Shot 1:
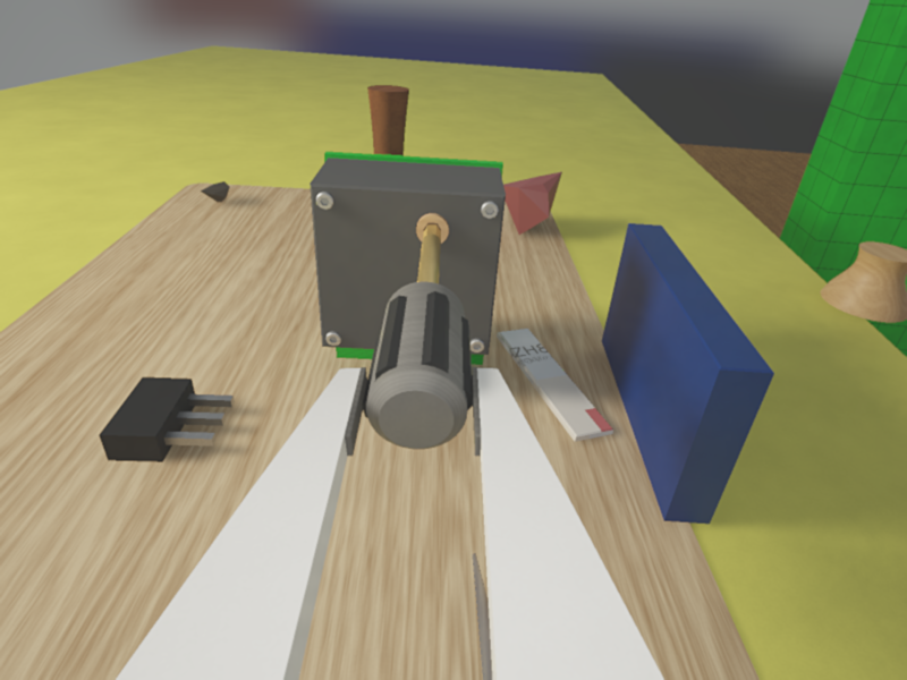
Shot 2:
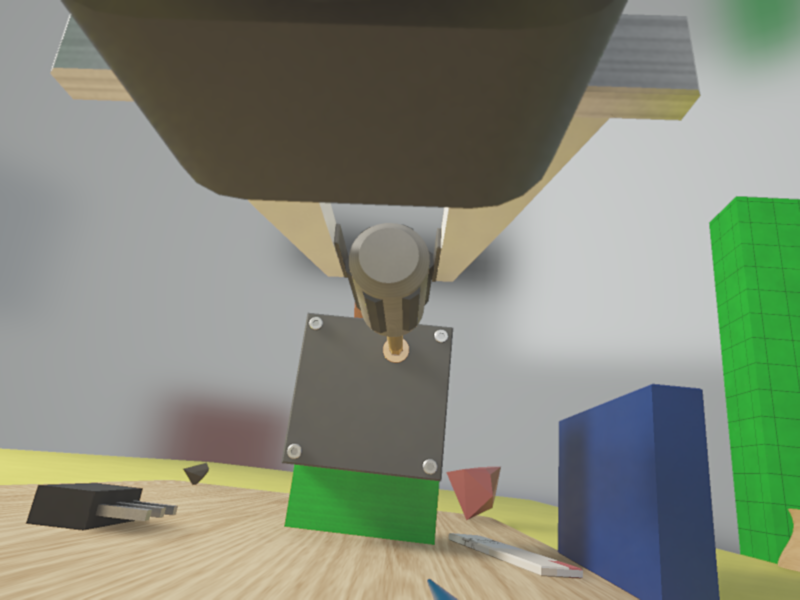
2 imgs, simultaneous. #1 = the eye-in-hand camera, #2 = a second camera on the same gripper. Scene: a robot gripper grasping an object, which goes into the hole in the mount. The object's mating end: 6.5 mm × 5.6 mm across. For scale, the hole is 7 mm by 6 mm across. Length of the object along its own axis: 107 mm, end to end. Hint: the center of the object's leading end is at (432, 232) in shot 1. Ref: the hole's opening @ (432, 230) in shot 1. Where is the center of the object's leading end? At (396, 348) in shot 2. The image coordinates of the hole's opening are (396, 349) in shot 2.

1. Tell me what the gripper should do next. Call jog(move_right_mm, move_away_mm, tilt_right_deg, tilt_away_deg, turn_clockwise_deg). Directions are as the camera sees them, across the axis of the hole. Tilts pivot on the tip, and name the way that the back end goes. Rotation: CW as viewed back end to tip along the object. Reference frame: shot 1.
jog(0.0, 0.0, 0, 0, 3)
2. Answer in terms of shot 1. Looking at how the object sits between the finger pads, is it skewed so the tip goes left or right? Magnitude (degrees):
0°
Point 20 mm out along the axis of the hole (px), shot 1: (430, 252)
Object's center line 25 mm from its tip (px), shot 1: (430, 260)
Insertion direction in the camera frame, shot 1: [0.00, -0.53, 0.85]
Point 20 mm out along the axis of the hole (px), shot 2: (395, 338)
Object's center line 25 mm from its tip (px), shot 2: (394, 334)
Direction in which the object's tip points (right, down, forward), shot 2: [0.01, 0.32, 0.95]
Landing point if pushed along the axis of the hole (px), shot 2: (396, 349)
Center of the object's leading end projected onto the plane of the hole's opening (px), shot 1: (432, 230)
